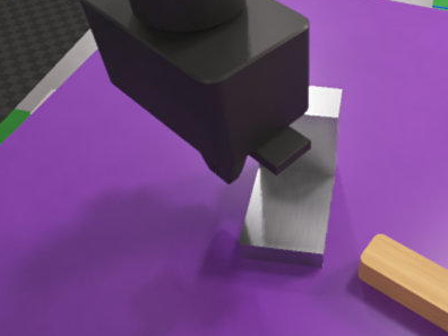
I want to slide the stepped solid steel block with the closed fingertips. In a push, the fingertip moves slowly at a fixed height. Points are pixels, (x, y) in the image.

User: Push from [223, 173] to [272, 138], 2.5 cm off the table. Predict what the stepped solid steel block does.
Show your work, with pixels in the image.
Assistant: In the image, it goes mostly right.
The center of mass is at [295, 166].
The push's line passes above the center of mass.
Pushing right, above the center of mass, turns it clockwise.
Answer: It slides, and turns clockwise by about 25° (seen from above).
